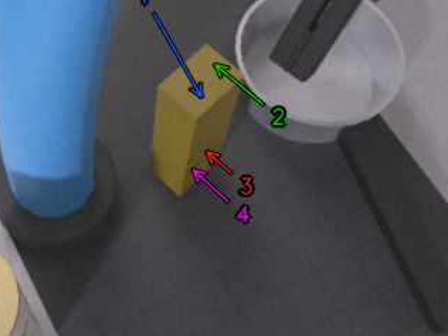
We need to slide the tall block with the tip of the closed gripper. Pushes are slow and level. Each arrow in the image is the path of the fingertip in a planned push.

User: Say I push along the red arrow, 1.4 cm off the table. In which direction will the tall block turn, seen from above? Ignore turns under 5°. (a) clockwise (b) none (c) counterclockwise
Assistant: c
